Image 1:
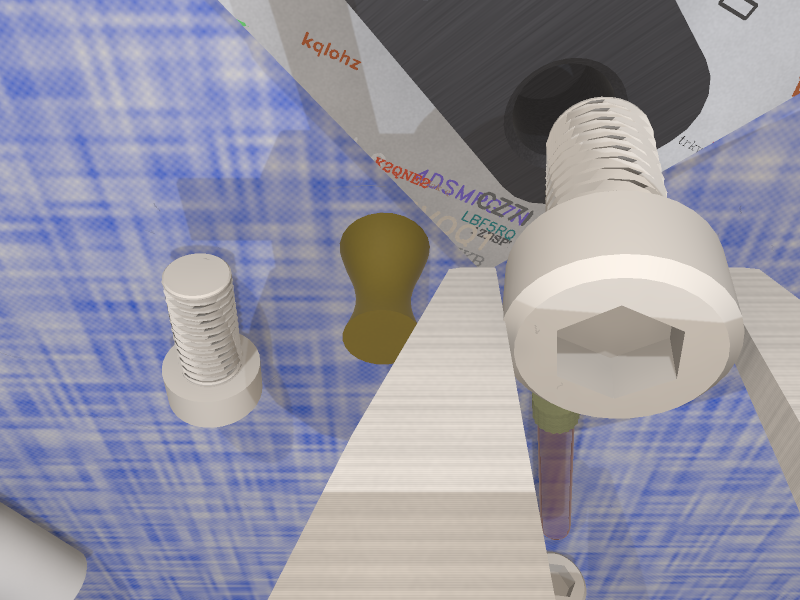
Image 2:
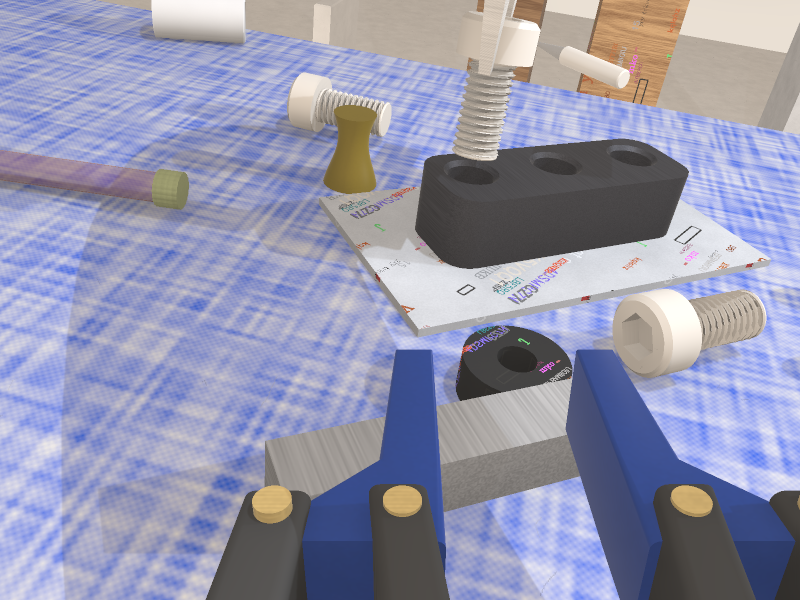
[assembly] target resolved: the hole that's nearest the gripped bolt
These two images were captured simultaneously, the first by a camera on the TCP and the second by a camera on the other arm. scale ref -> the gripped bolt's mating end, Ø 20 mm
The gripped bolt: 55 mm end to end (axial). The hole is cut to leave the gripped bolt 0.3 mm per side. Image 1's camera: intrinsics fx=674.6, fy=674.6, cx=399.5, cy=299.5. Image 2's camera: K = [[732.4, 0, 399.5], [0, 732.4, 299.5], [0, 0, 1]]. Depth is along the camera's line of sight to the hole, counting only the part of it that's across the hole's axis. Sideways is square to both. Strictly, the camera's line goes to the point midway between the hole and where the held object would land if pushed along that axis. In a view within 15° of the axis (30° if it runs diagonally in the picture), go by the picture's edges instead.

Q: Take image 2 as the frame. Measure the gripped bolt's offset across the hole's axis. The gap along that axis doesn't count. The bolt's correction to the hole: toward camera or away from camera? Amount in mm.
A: Away from camera, 4.6 mm.

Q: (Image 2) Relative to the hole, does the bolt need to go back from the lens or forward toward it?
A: Back from the lens, 4.6 mm.

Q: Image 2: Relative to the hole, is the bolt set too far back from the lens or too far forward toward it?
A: Too far forward toward the lens, 4.6 mm.

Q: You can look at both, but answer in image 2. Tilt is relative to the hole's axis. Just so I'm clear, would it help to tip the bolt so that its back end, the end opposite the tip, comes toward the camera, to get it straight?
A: Yes

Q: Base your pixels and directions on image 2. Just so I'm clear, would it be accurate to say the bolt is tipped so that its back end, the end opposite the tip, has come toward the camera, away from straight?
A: No

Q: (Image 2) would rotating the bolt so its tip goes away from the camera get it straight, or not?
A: yes
